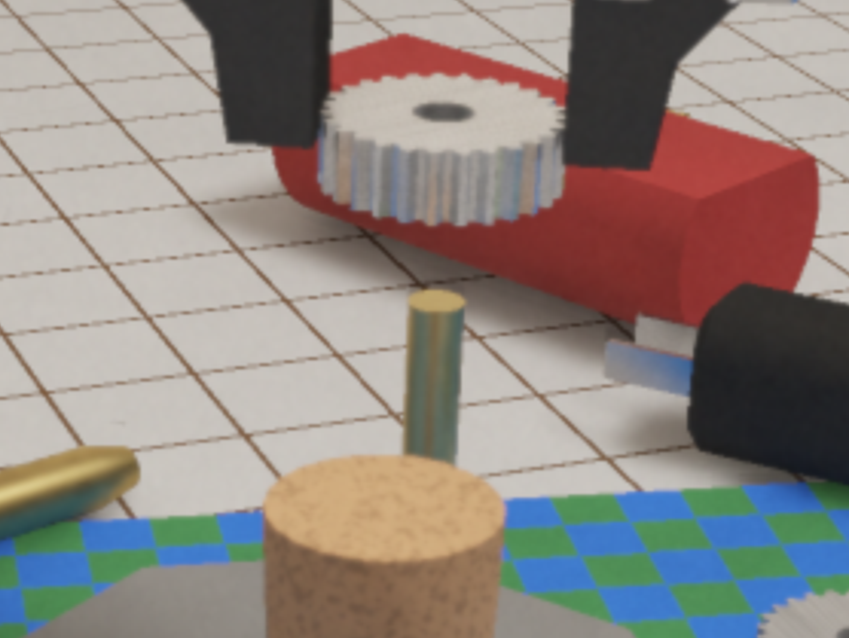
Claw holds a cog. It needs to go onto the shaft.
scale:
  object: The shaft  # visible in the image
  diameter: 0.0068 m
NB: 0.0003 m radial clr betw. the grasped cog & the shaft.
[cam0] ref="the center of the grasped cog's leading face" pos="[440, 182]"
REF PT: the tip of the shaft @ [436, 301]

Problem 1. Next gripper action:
It's lined up and straight, so slide it straight on.
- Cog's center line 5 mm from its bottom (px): [442, 140]
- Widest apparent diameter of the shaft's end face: 57 px
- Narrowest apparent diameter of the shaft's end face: 22 px
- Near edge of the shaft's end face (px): [435, 311]
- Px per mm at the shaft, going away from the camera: 3.2
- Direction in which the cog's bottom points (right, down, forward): [-0.02, 0.86, 0.50]
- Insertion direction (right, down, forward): [-0.02, 0.87, 0.50]
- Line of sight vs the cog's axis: 70°
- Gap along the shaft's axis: 14.6 mm
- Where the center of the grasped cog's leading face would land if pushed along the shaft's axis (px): [435, 300]
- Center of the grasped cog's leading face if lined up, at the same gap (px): [441, 182]
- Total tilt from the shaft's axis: 0°
